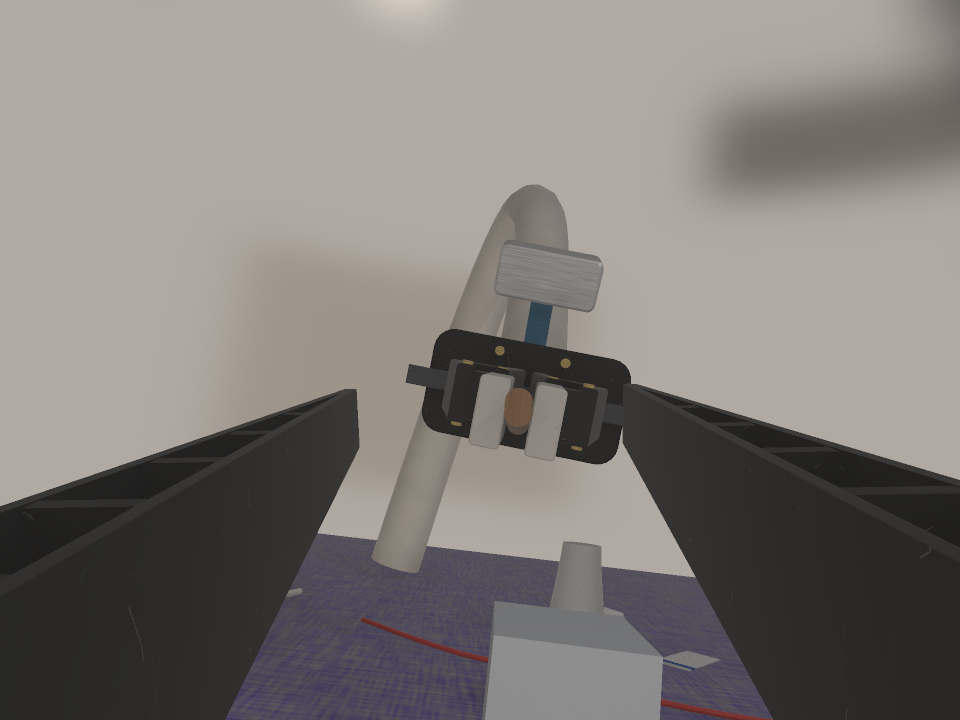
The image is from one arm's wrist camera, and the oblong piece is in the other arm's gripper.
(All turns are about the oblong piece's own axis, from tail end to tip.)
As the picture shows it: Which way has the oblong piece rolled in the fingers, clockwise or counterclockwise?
Counterclockwise
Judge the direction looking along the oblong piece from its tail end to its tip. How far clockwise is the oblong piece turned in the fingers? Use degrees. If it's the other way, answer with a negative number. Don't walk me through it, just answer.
8.3
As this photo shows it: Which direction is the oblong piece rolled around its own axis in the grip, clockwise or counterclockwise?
Counterclockwise
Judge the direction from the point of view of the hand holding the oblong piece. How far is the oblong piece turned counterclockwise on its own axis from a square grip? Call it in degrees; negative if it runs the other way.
-8.3
